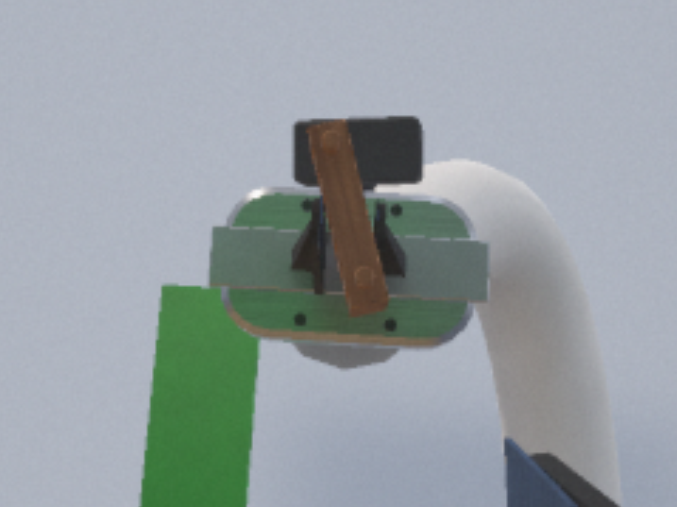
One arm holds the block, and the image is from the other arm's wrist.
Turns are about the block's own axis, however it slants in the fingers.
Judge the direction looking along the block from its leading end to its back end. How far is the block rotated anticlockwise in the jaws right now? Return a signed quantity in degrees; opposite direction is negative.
16.5
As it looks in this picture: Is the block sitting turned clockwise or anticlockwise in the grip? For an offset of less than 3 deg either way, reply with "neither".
anticlockwise
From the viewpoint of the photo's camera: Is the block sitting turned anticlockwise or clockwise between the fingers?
anticlockwise
